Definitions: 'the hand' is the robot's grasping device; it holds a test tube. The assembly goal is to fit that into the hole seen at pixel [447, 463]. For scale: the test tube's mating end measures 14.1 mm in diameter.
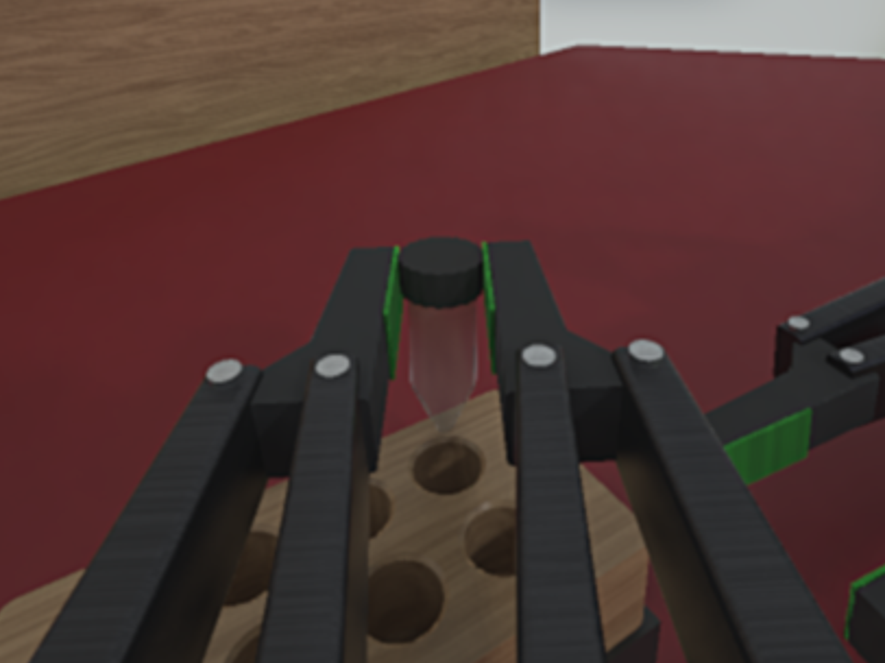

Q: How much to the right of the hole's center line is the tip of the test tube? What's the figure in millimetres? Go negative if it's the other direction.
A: -0.1

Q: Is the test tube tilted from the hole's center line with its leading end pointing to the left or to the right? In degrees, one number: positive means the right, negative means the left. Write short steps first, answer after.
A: Leading end at [444, 427]
30 mm back along its center line: [442, 312]
If it were straight, that would be at [437, 312]
The difference has a component of 5.3 px to the right
At about 4.81 px/mm, that's 5.3 / 4.81 = 1.1 mm
Its upper end leans asin(1.1 / 30) = 2° that way, so its leading end points to the left
=> -2

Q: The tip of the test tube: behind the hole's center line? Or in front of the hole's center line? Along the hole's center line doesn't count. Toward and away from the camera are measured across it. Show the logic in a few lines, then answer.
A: Leading end at [444, 427], hole at [447, 463]
Gap along the axis ≈ 1.7 mm
Pushed straight in, it lands at [444, 433]
Its miss has a component of 30.5 px away from the viewer
Scale that way ≈ 3.32 px/mm
Offset = 30.5 / 3.32 = 9.2 mm
=> Behind

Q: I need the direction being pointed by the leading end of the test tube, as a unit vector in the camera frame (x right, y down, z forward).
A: [0.00, 0.93, 0.36]

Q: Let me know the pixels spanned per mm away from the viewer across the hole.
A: 3.5
